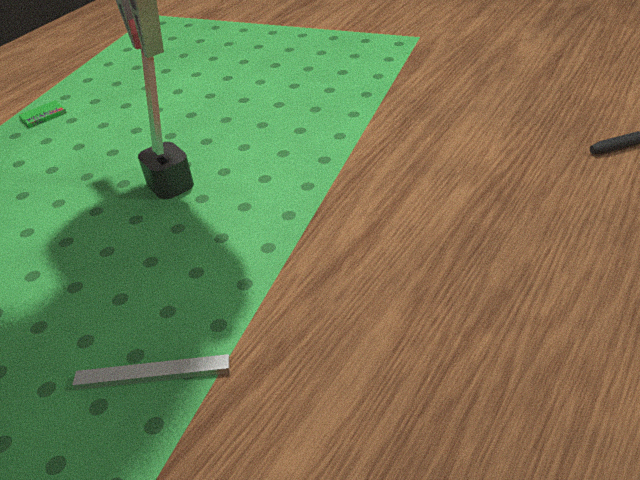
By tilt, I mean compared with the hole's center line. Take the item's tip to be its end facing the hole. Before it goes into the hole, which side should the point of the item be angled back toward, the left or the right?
It should be angled back toward the right.
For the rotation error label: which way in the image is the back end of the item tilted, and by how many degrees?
Right, 9°
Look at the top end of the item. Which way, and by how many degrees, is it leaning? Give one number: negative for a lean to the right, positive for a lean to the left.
-9°
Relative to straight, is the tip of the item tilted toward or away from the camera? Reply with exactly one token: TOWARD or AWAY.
TOWARD
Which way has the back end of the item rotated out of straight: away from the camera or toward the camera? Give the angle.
Away from the camera, 6°
